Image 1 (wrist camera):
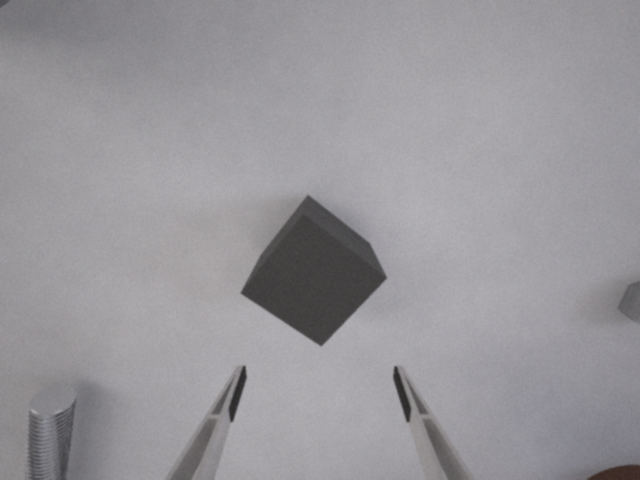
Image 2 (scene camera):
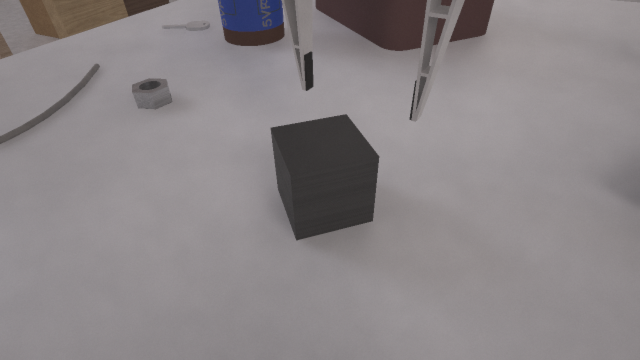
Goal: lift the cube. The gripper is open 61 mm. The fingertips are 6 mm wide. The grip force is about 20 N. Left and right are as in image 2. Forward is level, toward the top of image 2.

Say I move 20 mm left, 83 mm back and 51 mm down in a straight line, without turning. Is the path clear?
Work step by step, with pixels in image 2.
Path of the gripper's tip: (357, 102) to (322, 295)
Height above the table: 42 mm to -9 mm
After 39 mm, a finger hits the cube at (287, 124).
Answer: No
